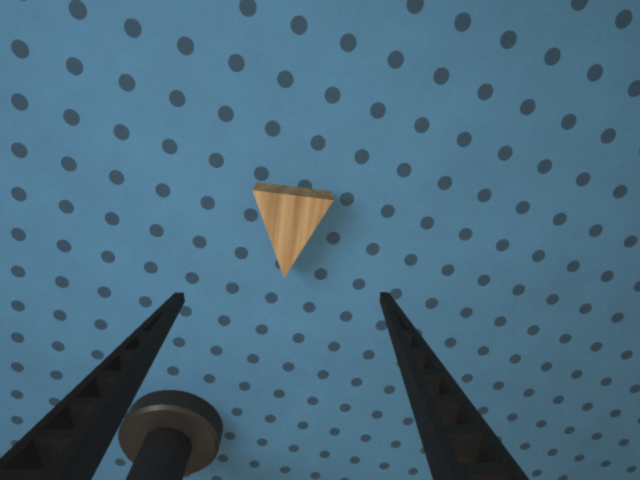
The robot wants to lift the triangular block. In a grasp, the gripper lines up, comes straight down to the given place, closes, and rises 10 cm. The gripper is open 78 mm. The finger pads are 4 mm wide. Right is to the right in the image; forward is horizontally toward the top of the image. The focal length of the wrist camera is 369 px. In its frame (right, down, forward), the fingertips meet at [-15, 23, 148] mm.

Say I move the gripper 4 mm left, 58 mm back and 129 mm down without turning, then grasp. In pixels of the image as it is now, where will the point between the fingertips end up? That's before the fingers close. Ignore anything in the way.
[291, 275]

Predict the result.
The fingers miss it, and close on air.

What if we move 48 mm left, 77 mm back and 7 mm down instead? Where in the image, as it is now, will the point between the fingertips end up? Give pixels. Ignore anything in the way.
[191, 426]

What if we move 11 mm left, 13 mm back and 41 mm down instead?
[267, 276]

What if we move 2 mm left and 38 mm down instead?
[284, 256]

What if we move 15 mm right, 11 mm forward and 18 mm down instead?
[319, 254]

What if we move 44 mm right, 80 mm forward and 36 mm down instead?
[387, 81]

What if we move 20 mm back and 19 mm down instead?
[287, 312]

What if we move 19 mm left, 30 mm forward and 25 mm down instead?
[238, 206]

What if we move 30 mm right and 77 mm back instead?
[350, 435]
